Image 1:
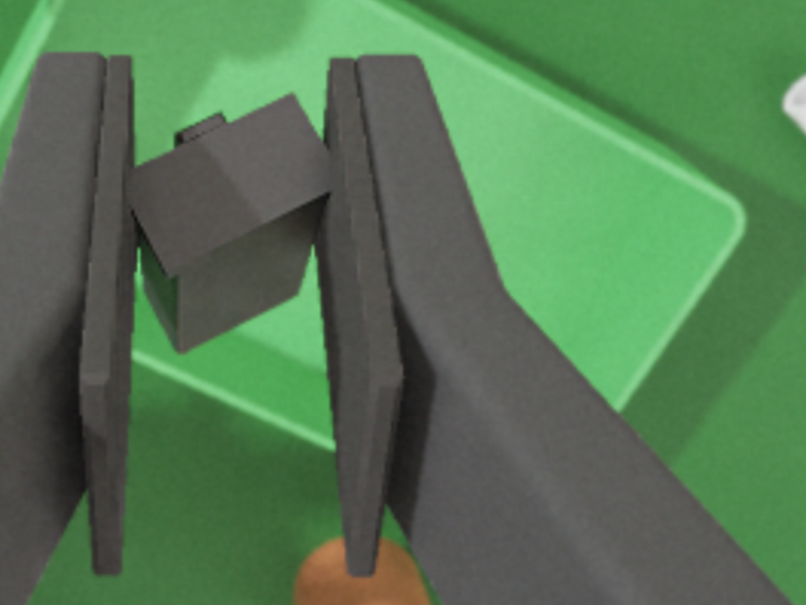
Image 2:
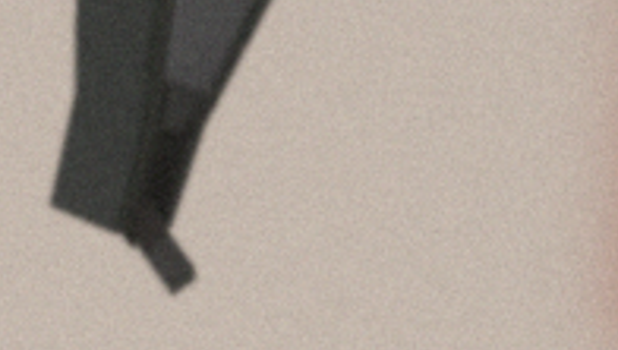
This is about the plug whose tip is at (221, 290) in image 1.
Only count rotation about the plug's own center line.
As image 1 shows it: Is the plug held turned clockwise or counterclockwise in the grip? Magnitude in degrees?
Counterclockwise, 28°

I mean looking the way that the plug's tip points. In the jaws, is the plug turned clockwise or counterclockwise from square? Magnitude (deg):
Counterclockwise, 28°
